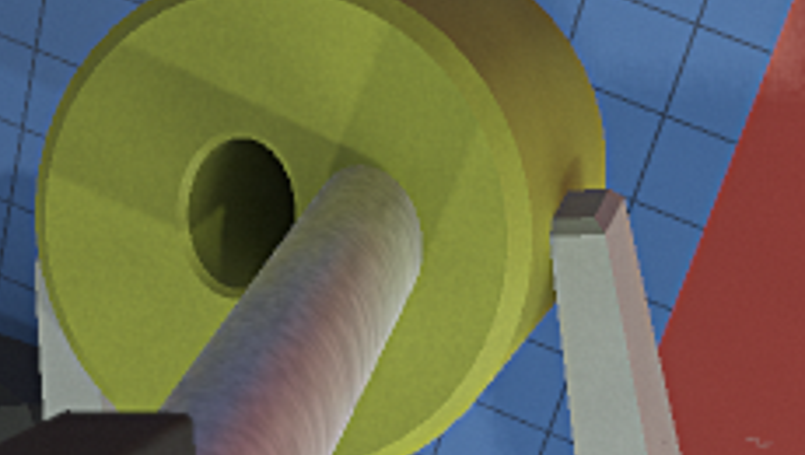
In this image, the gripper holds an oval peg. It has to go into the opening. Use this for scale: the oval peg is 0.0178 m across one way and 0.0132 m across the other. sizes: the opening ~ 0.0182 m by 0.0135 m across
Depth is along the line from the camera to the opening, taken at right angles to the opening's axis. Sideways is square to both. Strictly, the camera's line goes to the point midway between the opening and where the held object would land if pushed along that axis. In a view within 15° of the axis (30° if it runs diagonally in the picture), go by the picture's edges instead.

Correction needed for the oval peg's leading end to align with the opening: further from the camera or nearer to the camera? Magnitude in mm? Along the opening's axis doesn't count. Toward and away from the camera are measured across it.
Further, 12.6 mm
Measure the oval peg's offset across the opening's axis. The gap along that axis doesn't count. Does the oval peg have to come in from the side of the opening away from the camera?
No
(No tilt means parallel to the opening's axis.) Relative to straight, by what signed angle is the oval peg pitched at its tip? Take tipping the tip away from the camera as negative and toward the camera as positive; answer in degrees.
-2°
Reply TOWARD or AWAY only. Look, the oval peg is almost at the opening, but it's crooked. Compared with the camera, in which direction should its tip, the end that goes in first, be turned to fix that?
TOWARD
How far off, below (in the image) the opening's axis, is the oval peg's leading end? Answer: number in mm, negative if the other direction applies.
+10.2
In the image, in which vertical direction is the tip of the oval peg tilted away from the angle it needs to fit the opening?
Up
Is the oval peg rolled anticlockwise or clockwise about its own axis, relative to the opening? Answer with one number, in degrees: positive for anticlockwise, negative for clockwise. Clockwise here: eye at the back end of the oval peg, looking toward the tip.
+7
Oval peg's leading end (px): [365, 240]
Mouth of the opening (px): [238, 215]
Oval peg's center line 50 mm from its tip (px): [270, 398]
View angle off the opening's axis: 22 deg
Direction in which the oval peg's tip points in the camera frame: [0.16, -0.12, 0.98]
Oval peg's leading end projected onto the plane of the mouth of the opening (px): [369, 237]
